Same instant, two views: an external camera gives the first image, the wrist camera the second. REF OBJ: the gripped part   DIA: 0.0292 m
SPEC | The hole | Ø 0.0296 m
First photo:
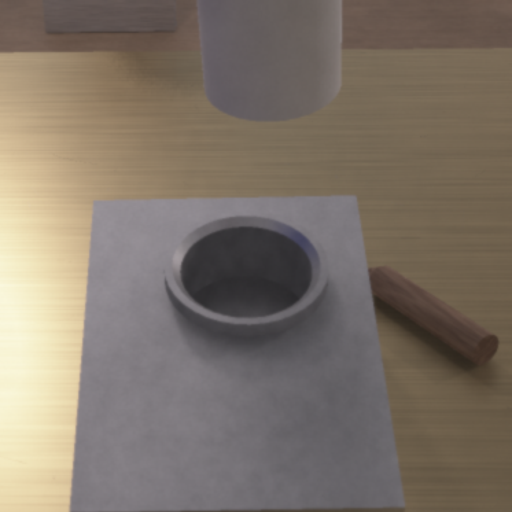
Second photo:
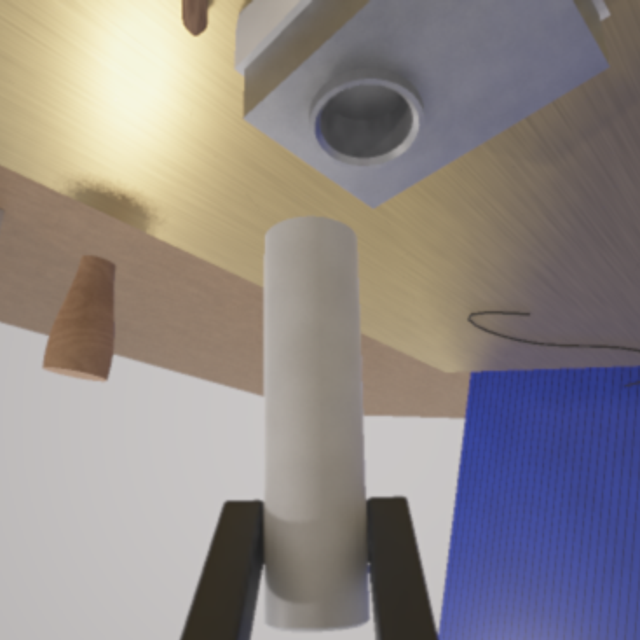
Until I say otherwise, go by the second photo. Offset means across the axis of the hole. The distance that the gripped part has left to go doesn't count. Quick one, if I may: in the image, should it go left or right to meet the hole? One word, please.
right

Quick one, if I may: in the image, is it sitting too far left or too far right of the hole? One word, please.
left

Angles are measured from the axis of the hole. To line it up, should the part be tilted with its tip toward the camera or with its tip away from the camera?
Tilt it 5° with its tip away from the camera.

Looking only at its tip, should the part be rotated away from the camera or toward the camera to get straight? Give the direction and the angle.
Away from the camera, 5°

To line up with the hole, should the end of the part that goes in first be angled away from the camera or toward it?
away

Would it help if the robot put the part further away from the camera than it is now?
No

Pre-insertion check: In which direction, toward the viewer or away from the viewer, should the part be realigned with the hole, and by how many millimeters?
Toward the viewer, 9.1 mm
